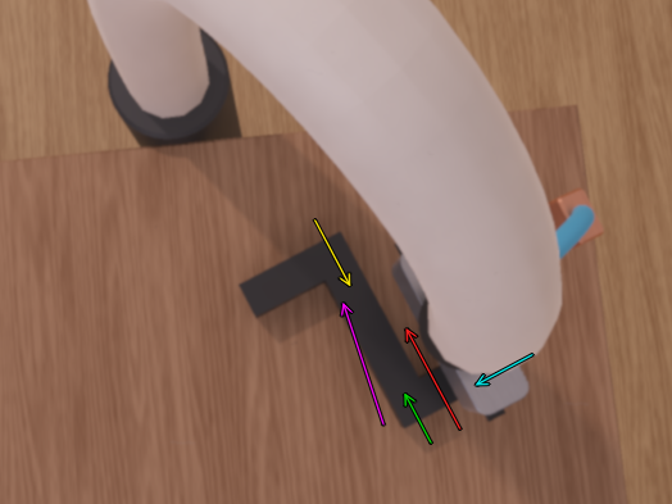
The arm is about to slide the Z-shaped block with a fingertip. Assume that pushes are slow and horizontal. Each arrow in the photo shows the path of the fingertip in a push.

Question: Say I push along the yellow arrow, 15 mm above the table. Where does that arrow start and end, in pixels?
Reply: From (314, 220) to (349, 284)

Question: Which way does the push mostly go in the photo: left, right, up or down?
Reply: down

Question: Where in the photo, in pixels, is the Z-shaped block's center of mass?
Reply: (370, 329)

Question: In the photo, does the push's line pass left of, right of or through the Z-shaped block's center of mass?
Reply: Through it

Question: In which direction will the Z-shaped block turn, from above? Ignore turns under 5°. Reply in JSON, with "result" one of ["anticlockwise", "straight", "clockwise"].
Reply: {"result": "straight"}
